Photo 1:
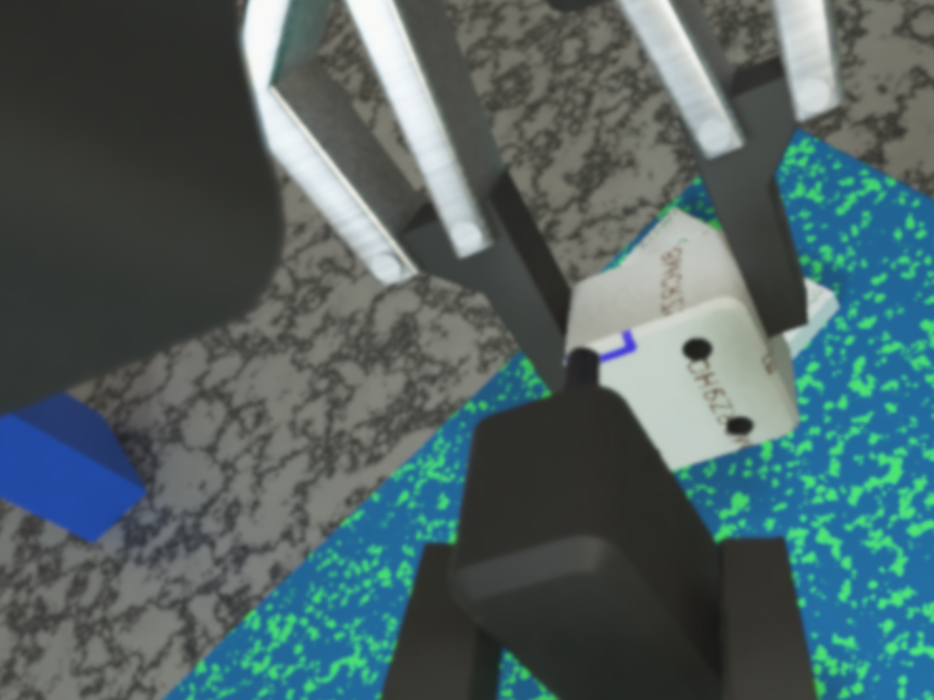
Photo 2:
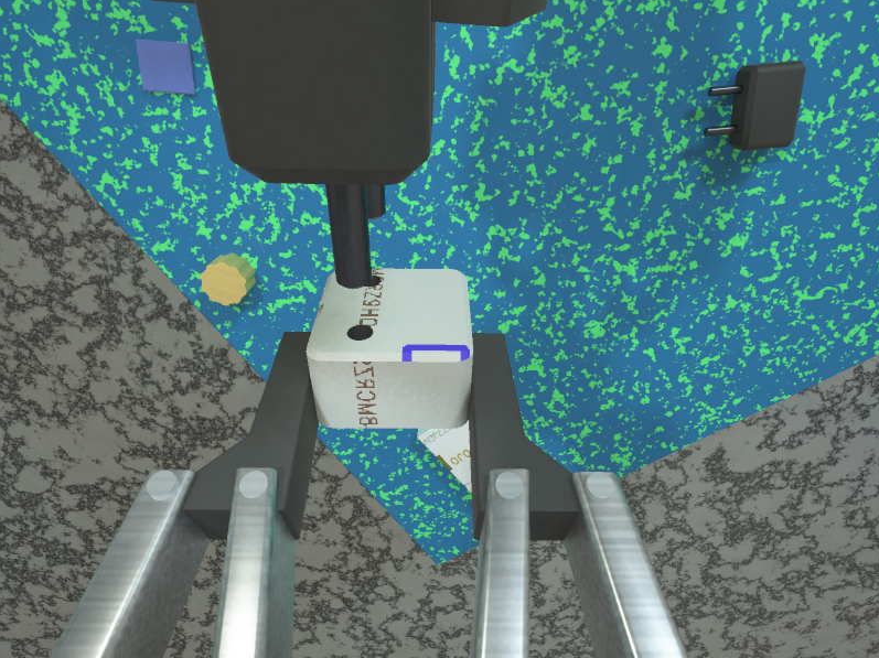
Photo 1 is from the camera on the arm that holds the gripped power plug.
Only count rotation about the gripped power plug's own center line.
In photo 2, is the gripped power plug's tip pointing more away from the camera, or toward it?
Away
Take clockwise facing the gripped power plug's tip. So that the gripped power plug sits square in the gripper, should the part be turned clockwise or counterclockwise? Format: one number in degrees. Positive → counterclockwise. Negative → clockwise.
22
